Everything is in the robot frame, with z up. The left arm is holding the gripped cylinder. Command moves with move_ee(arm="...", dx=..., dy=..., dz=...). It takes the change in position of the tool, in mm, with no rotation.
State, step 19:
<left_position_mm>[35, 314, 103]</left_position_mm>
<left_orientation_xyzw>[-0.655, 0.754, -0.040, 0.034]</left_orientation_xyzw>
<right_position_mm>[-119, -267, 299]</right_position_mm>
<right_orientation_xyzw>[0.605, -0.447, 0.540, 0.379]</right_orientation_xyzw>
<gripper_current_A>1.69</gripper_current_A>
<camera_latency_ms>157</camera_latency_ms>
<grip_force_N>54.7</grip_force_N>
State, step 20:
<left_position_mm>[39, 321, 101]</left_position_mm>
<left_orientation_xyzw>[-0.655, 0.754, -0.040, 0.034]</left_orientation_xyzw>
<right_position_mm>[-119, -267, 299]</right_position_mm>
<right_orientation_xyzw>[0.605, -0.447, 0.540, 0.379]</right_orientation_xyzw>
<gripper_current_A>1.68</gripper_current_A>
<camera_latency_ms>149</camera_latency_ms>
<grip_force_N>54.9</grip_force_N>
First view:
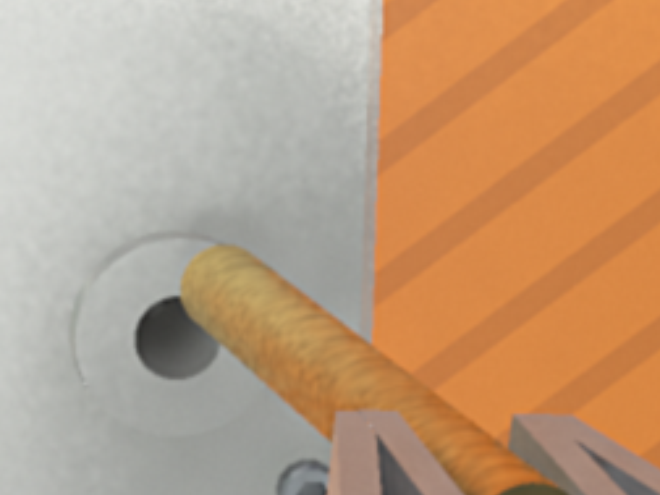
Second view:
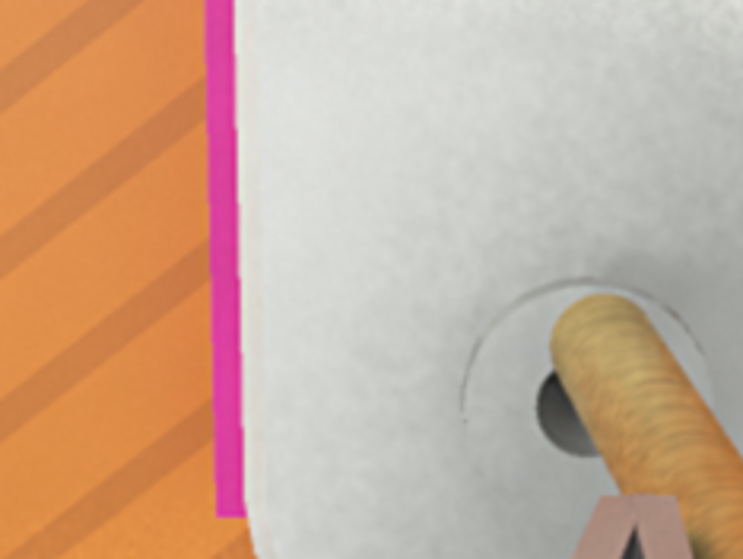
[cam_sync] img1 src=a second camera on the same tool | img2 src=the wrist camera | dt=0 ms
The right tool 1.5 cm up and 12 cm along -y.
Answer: move_ee(arm="right", dx=0, dy=-120, dz=15)
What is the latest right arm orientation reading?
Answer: [0.605, -0.447, 0.540, 0.379]
